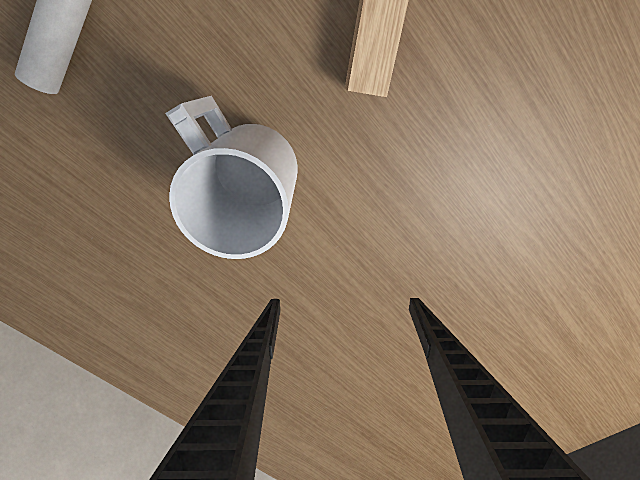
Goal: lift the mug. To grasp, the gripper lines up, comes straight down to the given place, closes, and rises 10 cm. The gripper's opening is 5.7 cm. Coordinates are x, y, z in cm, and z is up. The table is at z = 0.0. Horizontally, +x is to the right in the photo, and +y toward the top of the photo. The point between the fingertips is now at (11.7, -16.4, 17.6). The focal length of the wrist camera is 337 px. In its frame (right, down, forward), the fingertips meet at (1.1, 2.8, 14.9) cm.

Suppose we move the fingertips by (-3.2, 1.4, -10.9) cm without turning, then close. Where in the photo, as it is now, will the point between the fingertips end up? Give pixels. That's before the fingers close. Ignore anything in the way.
(289, 192)

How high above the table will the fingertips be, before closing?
6.6 cm

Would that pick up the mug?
Yes.

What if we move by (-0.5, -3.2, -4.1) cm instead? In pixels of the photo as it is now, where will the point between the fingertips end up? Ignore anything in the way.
(330, 303)

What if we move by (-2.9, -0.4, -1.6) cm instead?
(283, 289)

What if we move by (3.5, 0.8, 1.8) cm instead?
(440, 316)

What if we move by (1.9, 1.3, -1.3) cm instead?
(384, 263)

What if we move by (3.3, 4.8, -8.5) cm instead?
(393, 151)

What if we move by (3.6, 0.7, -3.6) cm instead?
(409, 250)

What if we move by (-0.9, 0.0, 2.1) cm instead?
(325, 338)

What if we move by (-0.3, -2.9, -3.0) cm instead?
(334, 312)
